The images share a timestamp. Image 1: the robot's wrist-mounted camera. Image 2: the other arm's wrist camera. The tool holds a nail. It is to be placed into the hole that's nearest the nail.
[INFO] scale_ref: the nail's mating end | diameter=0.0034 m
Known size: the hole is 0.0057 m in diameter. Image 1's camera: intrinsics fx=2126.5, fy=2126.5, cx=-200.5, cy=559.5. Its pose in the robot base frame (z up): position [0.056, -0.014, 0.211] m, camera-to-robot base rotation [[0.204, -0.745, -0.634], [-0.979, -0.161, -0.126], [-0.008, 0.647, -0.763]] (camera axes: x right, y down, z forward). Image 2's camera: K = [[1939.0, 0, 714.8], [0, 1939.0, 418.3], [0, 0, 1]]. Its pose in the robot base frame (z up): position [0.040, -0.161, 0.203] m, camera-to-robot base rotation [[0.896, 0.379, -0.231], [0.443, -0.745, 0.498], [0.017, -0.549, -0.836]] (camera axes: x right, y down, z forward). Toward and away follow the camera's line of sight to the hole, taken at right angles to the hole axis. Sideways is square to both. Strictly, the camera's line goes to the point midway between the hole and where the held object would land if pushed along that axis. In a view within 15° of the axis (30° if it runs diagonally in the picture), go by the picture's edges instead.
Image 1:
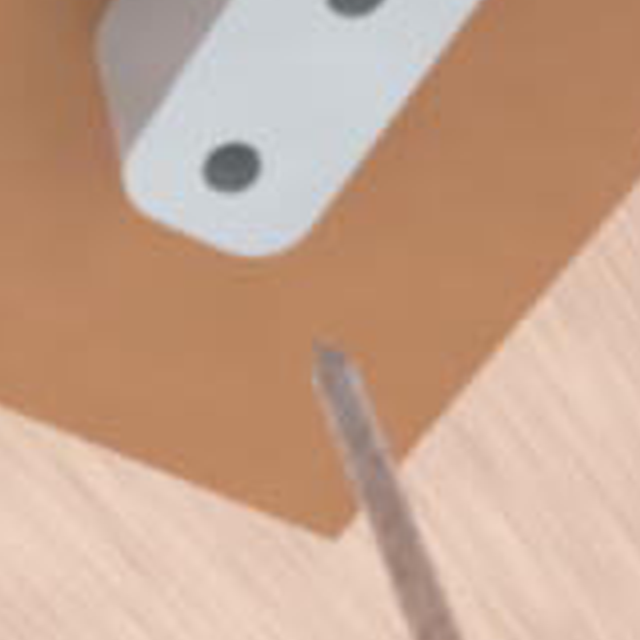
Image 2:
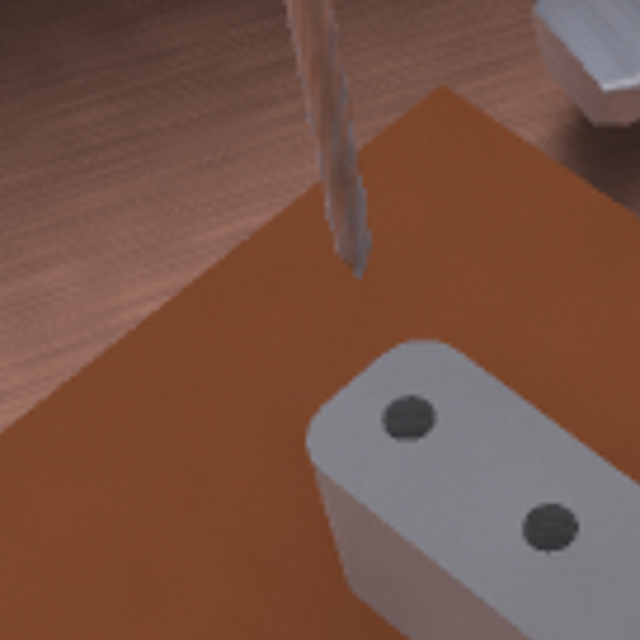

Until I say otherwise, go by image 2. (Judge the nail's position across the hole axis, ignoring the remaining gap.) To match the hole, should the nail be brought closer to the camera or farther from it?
Farther

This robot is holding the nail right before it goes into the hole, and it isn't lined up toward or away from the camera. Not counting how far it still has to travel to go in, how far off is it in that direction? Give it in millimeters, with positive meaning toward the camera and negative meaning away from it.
+2.8 mm

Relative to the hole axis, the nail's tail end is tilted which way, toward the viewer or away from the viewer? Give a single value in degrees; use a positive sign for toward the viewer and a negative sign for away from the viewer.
2.3

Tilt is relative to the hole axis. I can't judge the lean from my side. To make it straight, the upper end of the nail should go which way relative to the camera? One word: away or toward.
away

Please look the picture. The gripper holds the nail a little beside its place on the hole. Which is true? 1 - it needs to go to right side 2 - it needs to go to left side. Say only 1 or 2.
1

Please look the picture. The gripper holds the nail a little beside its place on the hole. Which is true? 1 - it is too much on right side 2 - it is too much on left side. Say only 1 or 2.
2
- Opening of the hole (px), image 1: (232, 168)
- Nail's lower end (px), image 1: (320, 340)
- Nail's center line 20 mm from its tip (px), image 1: (374, 477)
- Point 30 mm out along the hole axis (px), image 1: (284, 347)
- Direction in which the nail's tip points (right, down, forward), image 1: [-0.02, -0.62, 0.79]
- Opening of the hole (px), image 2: (409, 418)
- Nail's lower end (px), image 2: (359, 276)
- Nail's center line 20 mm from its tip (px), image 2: (333, 137)
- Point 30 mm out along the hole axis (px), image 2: (371, 240)
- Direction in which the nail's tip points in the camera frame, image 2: [-0.05, 0.52, 0.85]
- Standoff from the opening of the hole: 28.6 mm
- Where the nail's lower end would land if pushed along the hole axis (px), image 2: (396, 444)
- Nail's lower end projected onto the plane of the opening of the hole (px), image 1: (267, 170)
